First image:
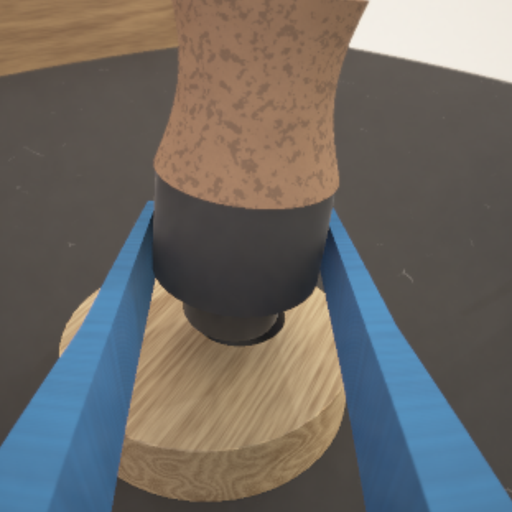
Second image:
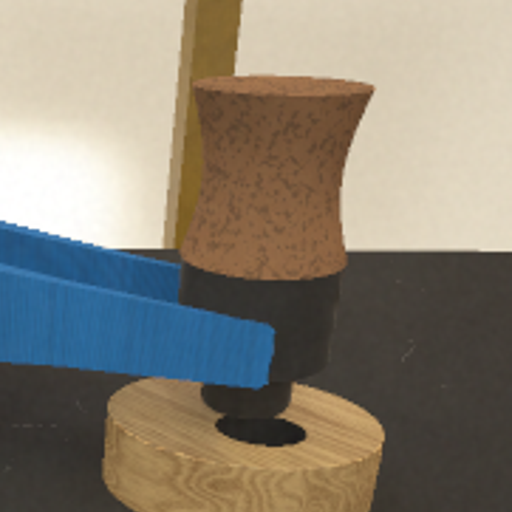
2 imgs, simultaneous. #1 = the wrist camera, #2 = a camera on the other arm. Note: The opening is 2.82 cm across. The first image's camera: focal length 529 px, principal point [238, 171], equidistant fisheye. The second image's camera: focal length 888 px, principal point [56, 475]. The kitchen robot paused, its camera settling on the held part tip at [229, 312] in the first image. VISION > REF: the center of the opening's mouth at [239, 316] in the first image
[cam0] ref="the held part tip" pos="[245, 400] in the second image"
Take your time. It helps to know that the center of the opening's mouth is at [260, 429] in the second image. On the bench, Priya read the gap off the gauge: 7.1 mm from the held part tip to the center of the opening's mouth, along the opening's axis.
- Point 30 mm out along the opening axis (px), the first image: [239, 233]
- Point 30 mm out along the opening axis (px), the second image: [274, 335]
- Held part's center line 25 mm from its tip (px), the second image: [253, 324]
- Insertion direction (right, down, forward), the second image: [-0.04, 0.91, 0.41]
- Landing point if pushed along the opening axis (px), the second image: [242, 422]
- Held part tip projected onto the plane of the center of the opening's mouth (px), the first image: [230, 330]

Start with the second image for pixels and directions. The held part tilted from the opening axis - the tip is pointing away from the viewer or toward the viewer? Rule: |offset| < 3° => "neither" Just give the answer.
Away

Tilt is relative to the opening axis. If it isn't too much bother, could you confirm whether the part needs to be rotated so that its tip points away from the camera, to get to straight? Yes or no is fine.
No

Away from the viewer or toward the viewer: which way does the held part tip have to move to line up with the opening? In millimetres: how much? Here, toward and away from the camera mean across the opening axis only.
4 mm toward

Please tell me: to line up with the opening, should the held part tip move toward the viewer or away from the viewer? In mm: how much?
4 mm toward

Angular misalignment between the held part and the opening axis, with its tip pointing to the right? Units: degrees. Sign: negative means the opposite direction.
1.0

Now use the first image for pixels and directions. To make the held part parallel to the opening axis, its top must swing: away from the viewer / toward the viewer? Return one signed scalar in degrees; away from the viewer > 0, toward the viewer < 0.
-0.3
